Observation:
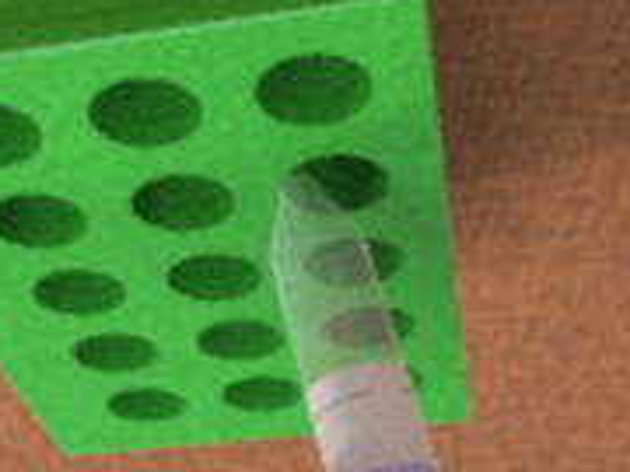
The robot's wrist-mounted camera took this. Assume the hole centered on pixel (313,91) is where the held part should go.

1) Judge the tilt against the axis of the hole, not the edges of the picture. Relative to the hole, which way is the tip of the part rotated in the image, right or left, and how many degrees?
Left, 11 degrees
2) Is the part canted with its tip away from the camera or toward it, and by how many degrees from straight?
Tip toward the camera, 2°
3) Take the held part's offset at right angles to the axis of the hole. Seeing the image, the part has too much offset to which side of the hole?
The left
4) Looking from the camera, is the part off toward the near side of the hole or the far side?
Far side
